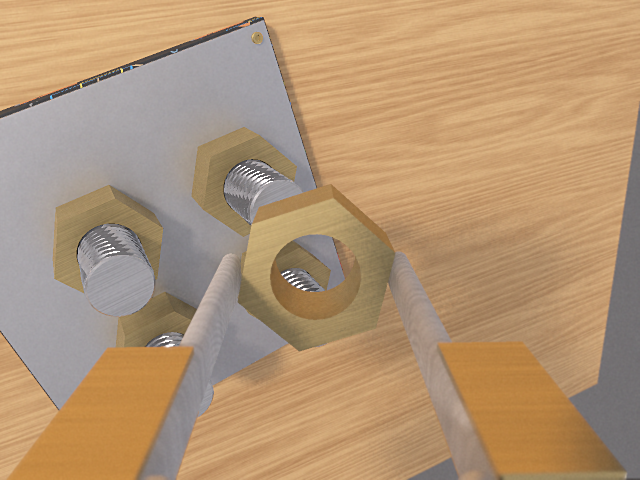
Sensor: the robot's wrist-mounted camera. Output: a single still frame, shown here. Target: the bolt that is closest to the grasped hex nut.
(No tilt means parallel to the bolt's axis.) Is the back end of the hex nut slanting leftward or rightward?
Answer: It slants leftward.
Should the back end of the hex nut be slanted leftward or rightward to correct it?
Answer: It should be slanted rightward.
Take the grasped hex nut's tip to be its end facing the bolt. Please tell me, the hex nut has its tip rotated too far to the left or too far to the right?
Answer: Too far to the right.
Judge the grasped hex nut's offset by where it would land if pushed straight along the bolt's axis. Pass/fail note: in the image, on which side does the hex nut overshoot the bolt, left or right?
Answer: Left
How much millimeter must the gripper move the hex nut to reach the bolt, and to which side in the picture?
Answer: 6.0 mm to the right
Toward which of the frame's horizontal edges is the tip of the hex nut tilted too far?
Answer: Toward the bottom edge
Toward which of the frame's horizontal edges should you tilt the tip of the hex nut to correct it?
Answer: Toward the top edge
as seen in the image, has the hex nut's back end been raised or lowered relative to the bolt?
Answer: it's been raised.
